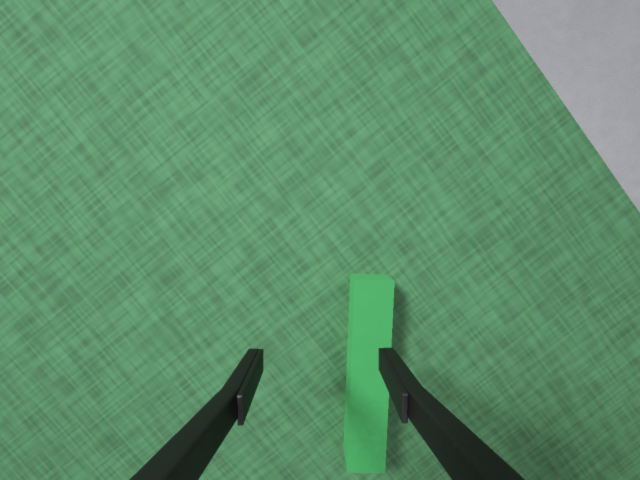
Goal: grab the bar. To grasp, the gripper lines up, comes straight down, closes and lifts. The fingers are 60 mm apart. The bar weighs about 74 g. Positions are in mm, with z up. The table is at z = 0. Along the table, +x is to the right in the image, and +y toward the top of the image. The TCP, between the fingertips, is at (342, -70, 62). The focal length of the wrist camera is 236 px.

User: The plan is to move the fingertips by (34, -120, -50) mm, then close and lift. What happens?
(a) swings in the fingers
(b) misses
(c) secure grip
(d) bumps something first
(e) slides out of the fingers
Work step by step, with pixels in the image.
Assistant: Open fingertips: (324, 476) and (403, 474)
Their height above the table: 12 mm
Way in: clear.
Between the pads: nothing. They close 5 mm to the side of it.
Answer: b
